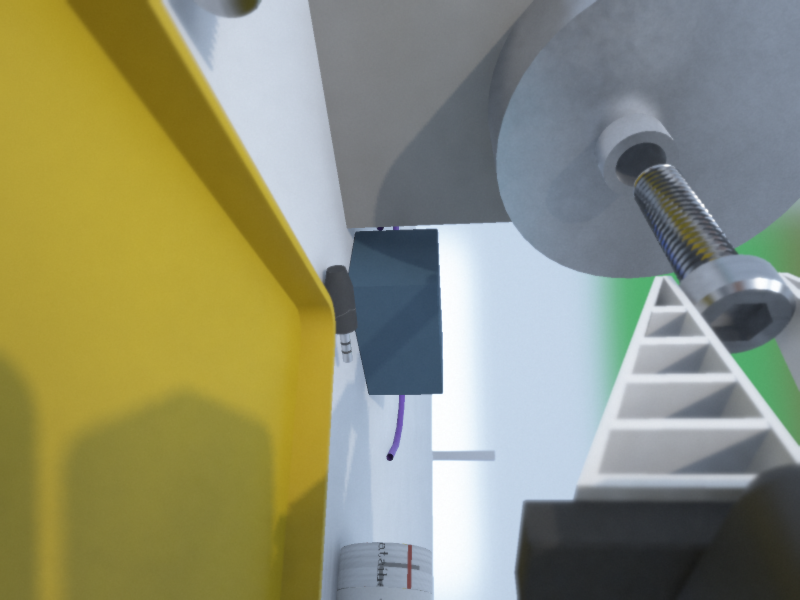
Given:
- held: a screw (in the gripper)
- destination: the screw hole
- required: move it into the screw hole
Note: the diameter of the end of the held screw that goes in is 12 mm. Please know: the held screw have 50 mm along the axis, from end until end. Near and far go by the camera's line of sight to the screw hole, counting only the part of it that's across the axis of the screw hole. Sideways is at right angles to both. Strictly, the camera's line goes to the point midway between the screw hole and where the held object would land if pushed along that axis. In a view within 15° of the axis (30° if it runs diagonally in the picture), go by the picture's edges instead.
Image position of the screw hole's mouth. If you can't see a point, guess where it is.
(640, 165)
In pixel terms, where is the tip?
(656, 184)
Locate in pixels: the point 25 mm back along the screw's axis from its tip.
(692, 242)
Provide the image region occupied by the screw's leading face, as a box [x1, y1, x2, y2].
[632, 163, 681, 204]
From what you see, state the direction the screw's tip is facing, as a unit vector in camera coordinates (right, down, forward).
[0.04, -0.65, 0.76]
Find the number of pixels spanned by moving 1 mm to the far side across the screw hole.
3.1
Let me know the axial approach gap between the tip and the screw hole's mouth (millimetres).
14.9
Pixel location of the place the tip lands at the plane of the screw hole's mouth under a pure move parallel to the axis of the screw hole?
(640, 157)
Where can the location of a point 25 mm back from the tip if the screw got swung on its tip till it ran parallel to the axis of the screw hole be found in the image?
(690, 242)
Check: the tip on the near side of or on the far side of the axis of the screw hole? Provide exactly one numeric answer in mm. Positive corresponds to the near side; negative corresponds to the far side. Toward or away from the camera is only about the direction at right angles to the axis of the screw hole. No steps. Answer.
2.2
